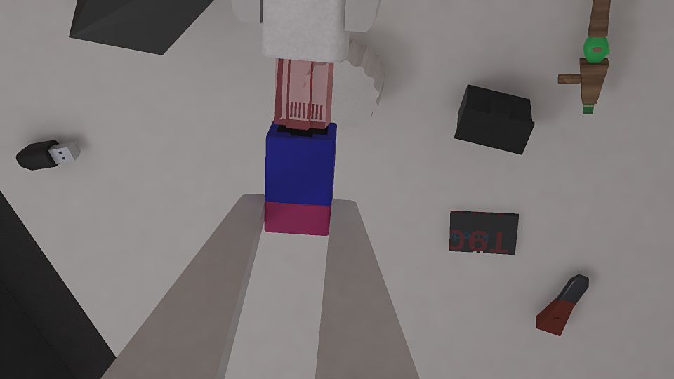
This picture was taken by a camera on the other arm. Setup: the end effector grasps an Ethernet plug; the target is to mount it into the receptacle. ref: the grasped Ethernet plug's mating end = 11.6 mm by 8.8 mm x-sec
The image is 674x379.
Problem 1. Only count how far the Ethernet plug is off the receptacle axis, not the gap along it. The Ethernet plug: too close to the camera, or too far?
Too close

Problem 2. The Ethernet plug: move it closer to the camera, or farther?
Farther

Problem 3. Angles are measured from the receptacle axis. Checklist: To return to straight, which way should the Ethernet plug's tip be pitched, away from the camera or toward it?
The tip should be pitched 2.3° away from the camera.
